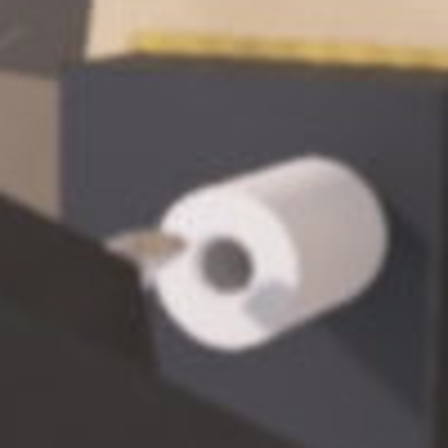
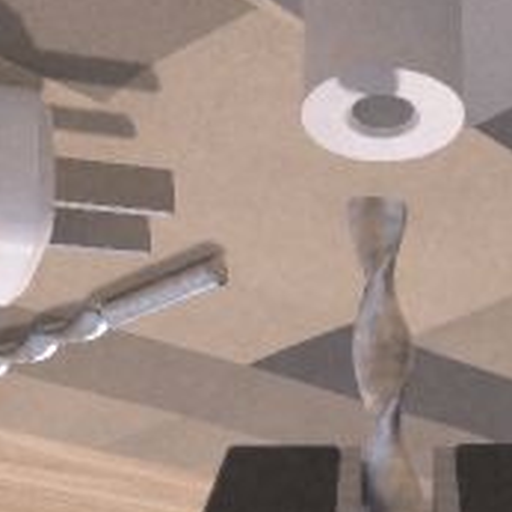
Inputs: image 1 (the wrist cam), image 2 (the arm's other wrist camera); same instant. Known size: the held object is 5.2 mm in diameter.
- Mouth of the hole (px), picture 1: (224, 268)
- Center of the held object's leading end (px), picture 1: (166, 251)
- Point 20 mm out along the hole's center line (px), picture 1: (107, 314)
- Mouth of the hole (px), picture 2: (382, 117)
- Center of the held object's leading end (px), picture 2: (377, 203)
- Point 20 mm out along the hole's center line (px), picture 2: (383, 323)
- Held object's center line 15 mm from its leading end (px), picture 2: (384, 359)
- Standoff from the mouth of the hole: 6.8 mm
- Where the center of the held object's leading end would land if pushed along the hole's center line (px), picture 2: (377, 137)
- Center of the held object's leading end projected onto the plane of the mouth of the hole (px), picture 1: (203, 238)
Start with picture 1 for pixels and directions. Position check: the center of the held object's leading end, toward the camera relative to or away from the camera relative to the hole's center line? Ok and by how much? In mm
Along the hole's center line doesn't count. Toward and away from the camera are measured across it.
Away, 0.8 mm
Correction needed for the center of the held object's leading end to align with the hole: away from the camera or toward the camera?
Toward
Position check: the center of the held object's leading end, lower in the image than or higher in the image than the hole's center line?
Higher
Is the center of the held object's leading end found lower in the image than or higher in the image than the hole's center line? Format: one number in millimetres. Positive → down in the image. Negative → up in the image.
-3.2
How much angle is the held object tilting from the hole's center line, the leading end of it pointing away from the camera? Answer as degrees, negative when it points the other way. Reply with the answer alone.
-2
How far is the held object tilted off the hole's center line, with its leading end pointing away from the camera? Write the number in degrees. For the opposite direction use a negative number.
-2
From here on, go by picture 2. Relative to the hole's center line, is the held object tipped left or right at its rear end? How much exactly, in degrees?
Right, 2°
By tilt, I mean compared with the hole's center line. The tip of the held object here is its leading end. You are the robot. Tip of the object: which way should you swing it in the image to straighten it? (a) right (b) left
a
